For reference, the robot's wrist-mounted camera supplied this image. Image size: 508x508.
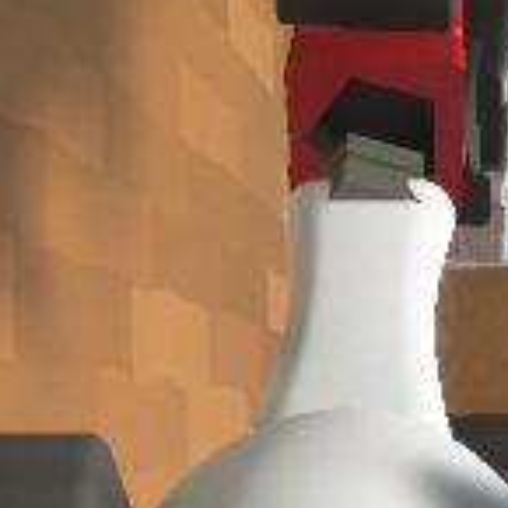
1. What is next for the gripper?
It's lined up and straight, so guide it straight in.
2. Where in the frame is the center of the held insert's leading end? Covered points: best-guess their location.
[372, 184]
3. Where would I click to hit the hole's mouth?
[375, 138]
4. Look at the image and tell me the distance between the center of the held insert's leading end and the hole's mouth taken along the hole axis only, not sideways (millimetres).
8 mm
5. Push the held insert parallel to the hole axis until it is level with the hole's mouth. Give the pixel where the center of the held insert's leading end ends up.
[375, 138]
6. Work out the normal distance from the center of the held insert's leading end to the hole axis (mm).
0 mm
